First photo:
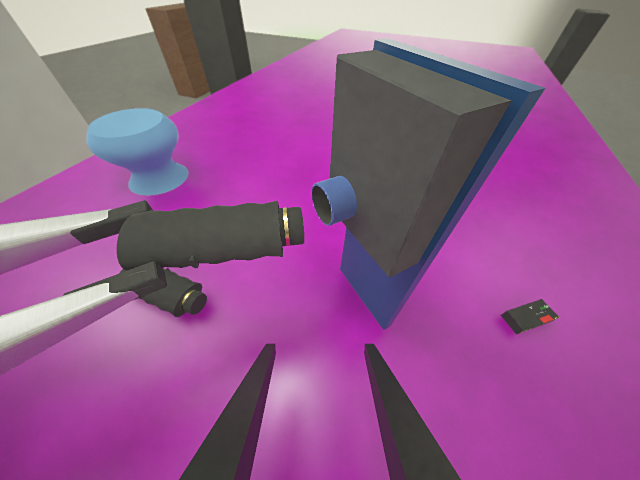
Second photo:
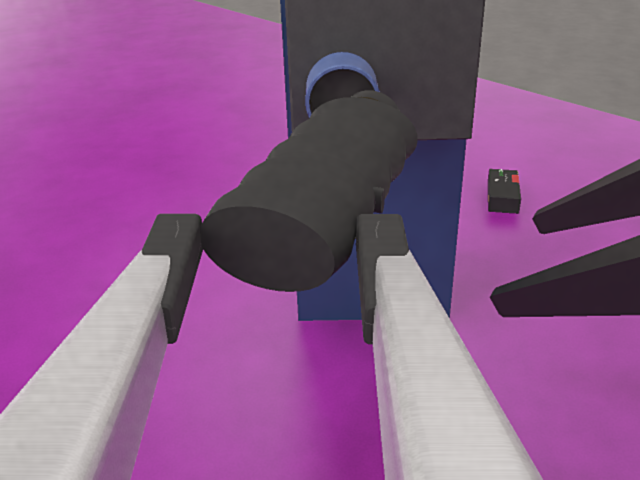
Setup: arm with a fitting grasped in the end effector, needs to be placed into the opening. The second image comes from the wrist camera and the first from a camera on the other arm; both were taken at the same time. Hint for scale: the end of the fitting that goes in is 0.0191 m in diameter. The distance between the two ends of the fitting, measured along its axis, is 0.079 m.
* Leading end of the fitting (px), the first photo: (302, 225)
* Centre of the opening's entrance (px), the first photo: (321, 205)
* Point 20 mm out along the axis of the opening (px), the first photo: (287, 217)
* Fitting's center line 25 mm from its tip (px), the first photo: (252, 230)
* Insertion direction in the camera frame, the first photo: [0.88, -0.36, 0.33]
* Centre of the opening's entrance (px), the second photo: (342, 102)
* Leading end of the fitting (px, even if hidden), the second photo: (372, 120)
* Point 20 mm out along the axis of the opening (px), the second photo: (344, 124)
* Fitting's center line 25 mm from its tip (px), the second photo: (346, 151)
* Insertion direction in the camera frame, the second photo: [0.00, -0.51, 0.86]
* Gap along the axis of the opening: 15.6 mm
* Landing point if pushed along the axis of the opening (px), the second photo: (369, 103)
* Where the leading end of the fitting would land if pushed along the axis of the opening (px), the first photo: (329, 215)
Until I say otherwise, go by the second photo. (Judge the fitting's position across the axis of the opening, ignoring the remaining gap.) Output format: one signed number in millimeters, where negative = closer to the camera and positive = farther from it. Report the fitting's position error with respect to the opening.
1.6
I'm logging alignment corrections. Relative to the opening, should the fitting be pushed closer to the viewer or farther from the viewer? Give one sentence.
It should be pushed closer to the viewer.
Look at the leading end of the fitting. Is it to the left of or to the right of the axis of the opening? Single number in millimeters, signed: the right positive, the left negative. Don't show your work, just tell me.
8.3
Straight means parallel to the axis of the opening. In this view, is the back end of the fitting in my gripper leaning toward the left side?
Yes
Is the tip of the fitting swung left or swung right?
It's swung right.
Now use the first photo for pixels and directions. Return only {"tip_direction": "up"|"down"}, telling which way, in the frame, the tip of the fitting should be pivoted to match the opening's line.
{"tip_direction": "up"}
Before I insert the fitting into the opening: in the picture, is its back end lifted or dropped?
Lifted
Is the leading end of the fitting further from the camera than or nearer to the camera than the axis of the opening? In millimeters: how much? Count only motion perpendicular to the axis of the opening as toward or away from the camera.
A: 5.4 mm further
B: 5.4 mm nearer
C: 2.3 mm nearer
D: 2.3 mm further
B
